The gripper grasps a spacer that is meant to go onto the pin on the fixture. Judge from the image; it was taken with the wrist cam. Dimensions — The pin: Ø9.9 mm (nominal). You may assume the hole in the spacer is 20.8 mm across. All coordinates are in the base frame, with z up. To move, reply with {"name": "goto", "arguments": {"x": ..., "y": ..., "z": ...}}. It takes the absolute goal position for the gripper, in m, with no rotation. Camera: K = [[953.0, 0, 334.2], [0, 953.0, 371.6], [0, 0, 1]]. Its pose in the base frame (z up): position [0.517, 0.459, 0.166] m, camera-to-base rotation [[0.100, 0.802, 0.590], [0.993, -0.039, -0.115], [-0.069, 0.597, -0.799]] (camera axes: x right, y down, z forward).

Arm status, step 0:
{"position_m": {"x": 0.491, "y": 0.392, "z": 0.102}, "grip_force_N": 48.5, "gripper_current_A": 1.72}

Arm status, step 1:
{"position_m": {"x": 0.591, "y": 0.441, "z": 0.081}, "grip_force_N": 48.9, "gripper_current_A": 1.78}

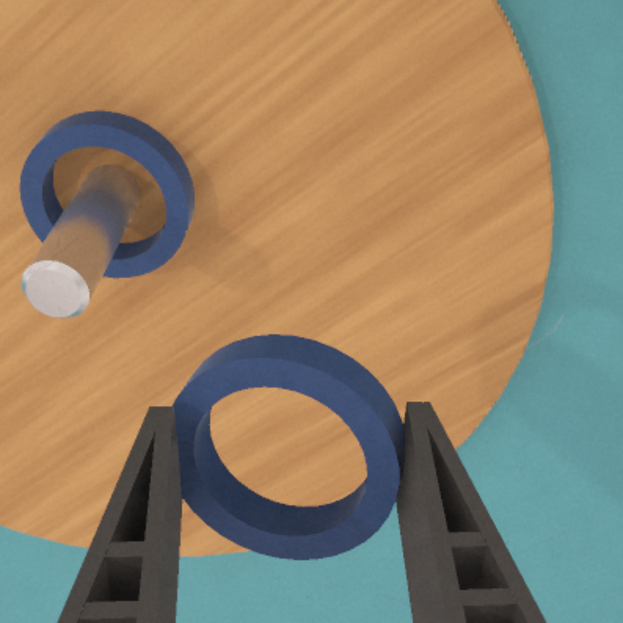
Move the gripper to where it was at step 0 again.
{"name": "goto", "arguments": {"x": 0.491, "y": 0.392, "z": 0.102}}
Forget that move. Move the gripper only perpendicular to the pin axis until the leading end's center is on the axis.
{"name": "goto", "arguments": {"x": 0.584, "y": 0.404, "z": 0.081}}
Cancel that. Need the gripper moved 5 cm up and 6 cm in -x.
{"name": "goto", "arguments": {"x": 0.531, "y": 0.441, "z": 0.131}}
